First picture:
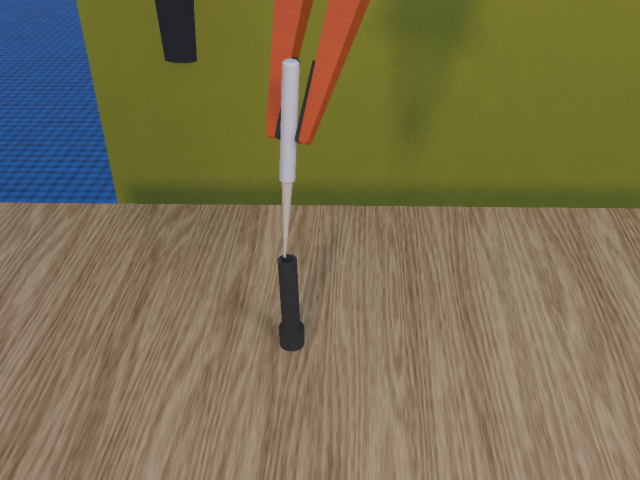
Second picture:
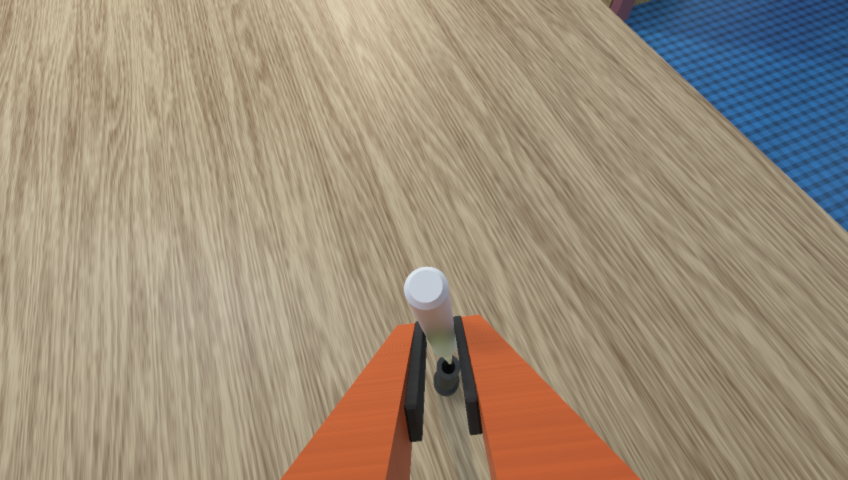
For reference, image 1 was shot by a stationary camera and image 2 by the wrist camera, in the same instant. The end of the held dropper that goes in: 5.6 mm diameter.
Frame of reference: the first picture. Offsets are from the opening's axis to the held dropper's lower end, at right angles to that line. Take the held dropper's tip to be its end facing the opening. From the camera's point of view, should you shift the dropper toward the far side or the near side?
The far side
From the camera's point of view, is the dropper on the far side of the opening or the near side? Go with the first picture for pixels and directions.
The near side
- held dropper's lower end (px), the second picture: (450, 362)
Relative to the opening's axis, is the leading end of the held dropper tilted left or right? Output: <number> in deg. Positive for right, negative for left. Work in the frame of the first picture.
-4
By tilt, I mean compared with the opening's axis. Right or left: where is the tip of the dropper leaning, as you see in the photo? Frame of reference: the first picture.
left
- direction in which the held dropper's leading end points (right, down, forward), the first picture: [-0.05, 0.84, 0.54]
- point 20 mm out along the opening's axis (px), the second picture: (449, 358)
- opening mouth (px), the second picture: (448, 366)
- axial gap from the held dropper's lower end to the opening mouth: 2.2 mm
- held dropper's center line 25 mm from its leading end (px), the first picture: (286, 216)
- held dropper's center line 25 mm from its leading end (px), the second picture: (447, 354)
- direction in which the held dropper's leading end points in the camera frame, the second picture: [0.10, 0.42, 0.90]
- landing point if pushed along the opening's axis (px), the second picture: (449, 363)
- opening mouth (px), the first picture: (287, 259)
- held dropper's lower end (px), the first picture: (284, 256)
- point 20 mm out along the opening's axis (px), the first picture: (285, 227)
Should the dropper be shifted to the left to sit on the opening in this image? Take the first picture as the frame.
No
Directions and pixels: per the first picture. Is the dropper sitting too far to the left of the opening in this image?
Yes
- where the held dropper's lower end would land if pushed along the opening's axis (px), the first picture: (285, 260)
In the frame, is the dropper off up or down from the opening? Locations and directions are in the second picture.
up
